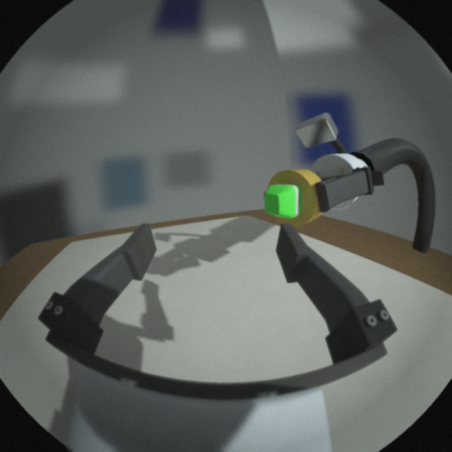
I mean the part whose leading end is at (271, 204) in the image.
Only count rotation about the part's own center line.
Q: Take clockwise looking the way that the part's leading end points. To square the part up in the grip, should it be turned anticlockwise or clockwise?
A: Clockwise
